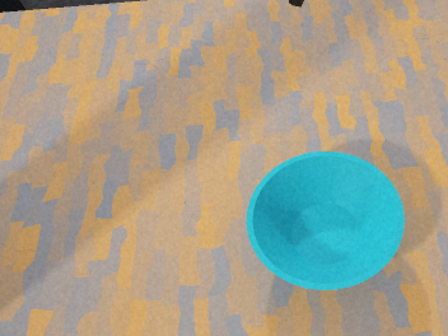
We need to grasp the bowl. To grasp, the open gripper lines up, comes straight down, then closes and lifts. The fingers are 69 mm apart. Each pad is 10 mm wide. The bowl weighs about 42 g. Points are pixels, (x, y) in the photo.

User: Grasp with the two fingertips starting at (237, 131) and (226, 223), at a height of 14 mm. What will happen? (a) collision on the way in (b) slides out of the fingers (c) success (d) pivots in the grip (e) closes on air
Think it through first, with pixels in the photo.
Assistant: Way in: clear.
Between the pads: nothing. They close 9 mm to the side of it.
Answer: e
